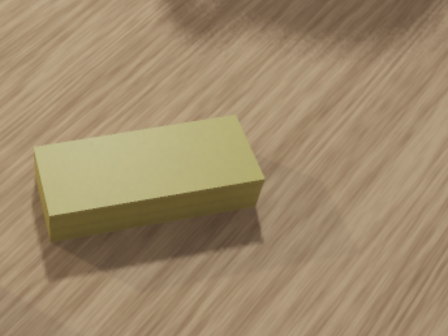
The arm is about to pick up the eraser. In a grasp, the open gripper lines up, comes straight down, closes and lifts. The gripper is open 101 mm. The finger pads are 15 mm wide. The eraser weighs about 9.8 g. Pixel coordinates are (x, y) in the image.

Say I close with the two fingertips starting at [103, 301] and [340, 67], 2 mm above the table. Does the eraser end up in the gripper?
No.
